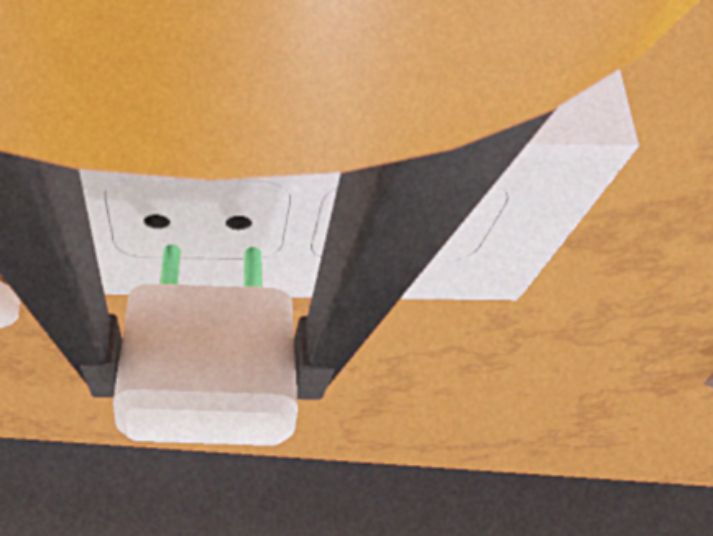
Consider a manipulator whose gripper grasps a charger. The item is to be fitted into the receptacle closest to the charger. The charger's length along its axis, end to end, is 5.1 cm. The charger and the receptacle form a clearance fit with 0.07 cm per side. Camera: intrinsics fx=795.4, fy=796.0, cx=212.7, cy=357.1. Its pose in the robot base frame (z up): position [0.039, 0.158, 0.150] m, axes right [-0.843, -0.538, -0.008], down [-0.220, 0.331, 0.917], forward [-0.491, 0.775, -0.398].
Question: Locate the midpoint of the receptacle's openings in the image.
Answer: (197, 222)

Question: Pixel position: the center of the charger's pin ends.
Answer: (212, 250)

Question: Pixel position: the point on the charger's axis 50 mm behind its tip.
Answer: (204, 421)

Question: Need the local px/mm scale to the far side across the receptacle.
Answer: 2.4

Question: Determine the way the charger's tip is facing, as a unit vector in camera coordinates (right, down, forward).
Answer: [0.03, -0.75, 0.66]

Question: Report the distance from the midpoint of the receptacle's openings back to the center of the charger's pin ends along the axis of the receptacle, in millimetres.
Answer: 5 mm

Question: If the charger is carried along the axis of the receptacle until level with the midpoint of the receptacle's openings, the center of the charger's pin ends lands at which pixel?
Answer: (212, 234)

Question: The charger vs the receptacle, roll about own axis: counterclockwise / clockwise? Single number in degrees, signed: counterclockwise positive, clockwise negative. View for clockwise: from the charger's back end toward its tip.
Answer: 0

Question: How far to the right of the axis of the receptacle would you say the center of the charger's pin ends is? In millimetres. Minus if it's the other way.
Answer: +4

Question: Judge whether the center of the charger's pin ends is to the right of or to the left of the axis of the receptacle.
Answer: Right

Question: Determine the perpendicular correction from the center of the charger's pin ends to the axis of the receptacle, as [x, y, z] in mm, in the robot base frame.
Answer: [5.6, -2.4, 0.0]

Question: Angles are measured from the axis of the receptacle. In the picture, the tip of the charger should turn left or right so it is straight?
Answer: left

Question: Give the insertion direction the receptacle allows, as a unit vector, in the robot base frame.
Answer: [0.00, 0.00, -1.00]

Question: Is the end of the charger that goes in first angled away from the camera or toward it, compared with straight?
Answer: away

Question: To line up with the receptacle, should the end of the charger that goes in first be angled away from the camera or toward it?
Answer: toward

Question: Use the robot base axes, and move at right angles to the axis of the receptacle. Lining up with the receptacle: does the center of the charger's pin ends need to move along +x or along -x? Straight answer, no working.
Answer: +x

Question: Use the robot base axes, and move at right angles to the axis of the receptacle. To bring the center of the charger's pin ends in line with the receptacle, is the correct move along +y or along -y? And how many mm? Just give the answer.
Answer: -y, 2 mm

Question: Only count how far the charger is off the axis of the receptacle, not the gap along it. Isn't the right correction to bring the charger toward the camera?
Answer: Yes

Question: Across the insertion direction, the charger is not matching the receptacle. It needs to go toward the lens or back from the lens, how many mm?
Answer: Toward the lens, 5 mm.

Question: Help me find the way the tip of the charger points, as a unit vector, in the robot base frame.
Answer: [-0.18, 0.25, -0.95]
